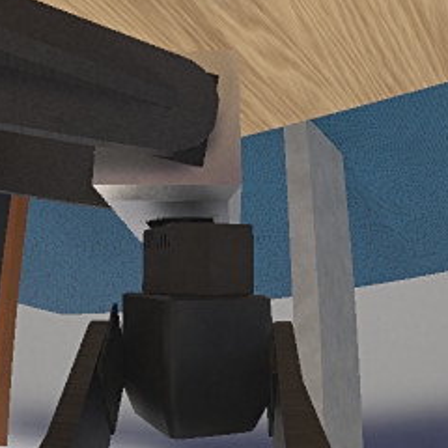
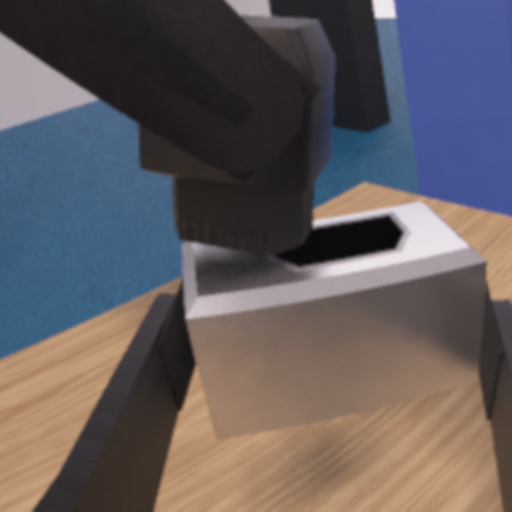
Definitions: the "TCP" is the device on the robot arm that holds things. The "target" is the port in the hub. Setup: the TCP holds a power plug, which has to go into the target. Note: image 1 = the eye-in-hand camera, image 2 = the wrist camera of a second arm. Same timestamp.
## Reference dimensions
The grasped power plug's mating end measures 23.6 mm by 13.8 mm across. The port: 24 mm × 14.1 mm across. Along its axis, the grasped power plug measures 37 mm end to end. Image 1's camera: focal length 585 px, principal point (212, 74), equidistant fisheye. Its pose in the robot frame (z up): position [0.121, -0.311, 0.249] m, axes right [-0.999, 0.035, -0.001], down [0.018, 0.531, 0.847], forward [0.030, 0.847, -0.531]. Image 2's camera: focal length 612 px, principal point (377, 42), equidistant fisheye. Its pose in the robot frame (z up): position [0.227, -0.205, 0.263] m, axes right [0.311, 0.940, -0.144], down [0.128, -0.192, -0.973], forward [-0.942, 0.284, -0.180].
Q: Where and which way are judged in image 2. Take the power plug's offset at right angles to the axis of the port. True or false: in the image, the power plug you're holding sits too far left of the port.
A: True
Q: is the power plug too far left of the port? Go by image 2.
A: yes
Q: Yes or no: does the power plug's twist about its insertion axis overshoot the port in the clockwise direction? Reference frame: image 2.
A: Yes
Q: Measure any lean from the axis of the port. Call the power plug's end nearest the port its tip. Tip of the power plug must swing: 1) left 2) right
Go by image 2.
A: 2
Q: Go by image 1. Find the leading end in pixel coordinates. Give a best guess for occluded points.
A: (191, 228)
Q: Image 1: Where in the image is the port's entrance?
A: (182, 229)
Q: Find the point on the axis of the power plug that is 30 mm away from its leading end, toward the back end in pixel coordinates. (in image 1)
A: (190, 386)
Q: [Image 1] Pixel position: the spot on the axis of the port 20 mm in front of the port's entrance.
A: (181, 320)
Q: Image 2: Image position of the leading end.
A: (238, 232)
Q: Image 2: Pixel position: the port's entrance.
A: (337, 241)
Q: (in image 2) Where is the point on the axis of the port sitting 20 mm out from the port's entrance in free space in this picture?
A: (329, 134)
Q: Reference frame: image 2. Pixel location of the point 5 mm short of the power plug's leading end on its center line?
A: (238, 206)
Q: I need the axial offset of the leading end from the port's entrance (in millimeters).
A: 3.2 mm
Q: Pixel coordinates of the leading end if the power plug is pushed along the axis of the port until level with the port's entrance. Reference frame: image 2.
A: (240, 248)
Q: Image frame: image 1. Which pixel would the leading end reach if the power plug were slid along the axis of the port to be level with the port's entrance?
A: (191, 211)
